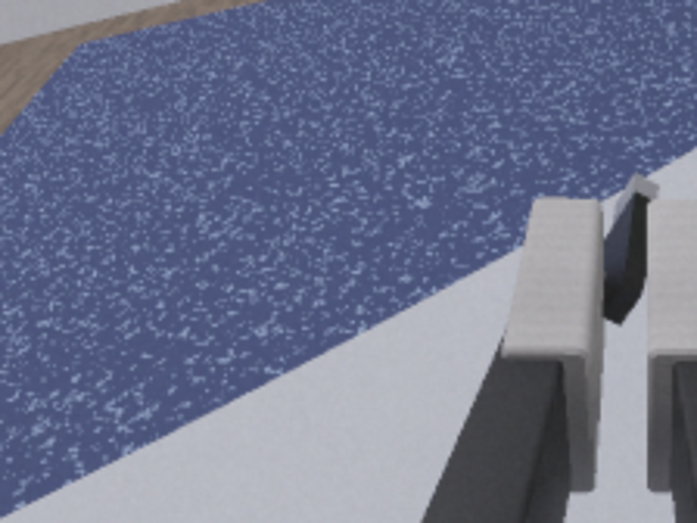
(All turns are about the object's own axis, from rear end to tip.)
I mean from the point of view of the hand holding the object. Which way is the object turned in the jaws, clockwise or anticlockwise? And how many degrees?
Clockwise, 29°

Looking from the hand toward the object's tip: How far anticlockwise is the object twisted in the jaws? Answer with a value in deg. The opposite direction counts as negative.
-29

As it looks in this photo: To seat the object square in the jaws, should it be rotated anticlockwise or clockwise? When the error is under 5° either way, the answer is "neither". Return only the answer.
Anticlockwise
